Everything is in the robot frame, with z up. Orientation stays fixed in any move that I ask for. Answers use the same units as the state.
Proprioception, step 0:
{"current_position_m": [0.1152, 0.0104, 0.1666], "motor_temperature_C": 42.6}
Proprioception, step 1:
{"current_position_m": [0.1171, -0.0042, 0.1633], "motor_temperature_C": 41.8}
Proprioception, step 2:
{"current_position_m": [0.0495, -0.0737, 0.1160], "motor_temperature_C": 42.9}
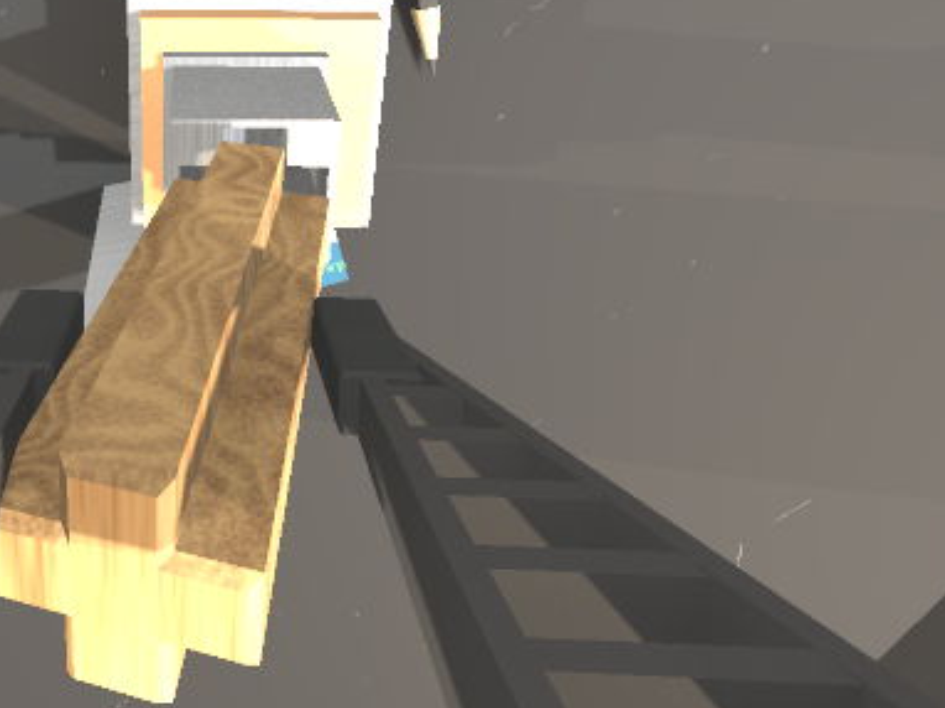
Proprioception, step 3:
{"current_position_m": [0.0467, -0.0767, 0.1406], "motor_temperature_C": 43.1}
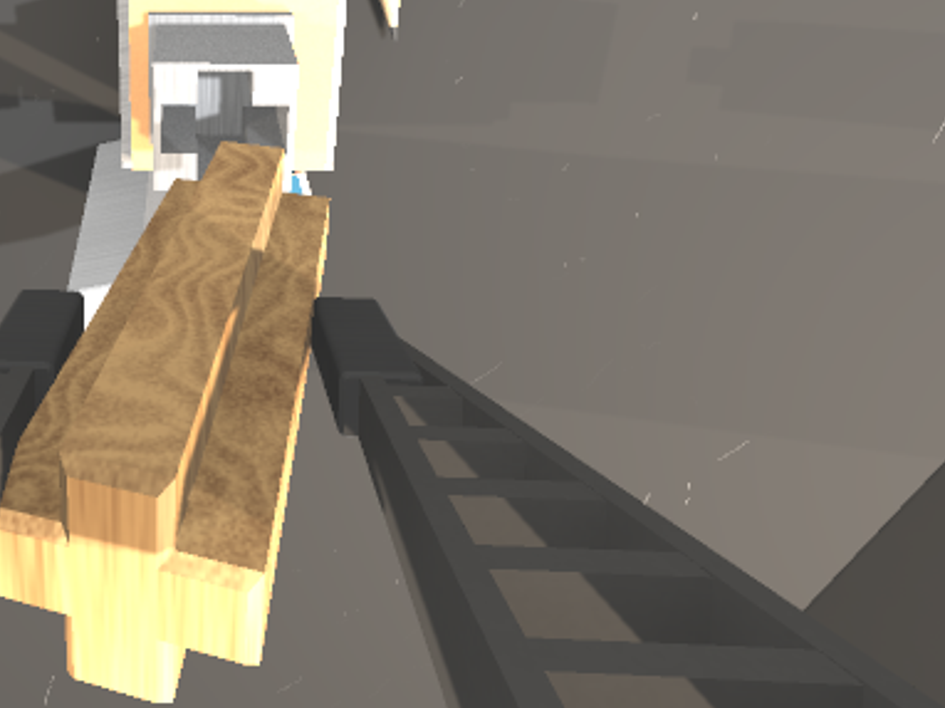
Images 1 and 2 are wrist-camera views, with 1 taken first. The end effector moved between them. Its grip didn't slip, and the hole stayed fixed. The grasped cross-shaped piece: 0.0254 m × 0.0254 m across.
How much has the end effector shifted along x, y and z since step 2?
[-0.0028, -0.0030, 0.0246]
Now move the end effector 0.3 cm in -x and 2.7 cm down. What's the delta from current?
[-0.0030, 0.0000, -0.0270]
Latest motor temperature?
43.1 C
